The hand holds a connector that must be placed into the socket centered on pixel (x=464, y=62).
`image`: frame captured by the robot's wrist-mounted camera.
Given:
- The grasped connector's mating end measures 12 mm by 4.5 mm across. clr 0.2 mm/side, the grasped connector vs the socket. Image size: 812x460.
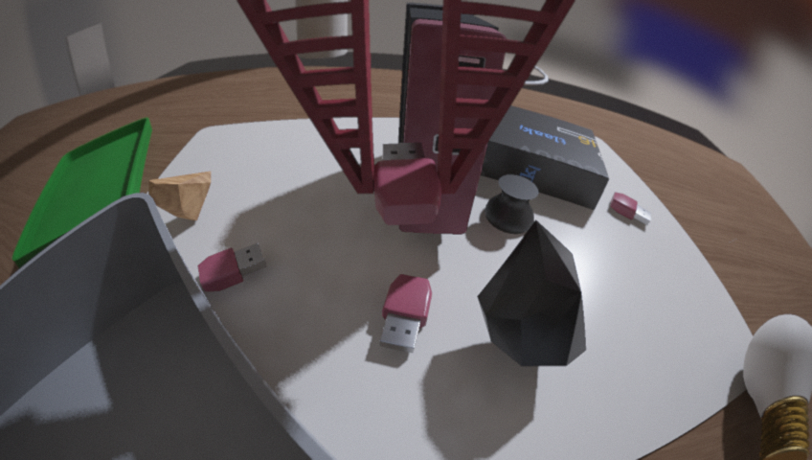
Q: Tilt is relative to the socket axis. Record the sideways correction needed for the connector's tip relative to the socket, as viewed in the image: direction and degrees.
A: Right, 3.8°
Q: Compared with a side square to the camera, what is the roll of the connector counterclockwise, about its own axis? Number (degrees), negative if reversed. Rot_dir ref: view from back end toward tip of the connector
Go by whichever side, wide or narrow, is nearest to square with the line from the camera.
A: -5.6
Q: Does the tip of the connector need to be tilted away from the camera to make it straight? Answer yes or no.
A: yes
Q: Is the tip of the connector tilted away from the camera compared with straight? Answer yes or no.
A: no
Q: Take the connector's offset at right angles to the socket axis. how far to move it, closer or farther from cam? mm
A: closer, 20 mm
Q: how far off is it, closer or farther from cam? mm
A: farther, 20 mm
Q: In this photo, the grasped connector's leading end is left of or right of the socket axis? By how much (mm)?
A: Left, 24 mm
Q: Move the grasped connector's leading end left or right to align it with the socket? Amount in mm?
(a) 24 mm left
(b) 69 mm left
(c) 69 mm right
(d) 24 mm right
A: d
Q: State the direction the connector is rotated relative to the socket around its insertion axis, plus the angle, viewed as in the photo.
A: counterclockwise, 3.6°
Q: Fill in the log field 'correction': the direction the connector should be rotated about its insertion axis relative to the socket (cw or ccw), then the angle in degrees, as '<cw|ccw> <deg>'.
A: cw 3.6
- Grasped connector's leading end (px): x=402, y=148
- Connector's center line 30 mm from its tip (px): x=410, y=214
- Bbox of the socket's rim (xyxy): [443, 53, 484, 72]
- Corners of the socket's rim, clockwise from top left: x=444, y=53, x=484, y=58, x=482, y=72, x=443, y=68
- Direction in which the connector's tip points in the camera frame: [-0.07, -0.71, 0.70]
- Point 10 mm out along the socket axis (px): x=469, y=70
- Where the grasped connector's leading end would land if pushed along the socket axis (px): x=402, y=133
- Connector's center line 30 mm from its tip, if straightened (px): x=400, y=210
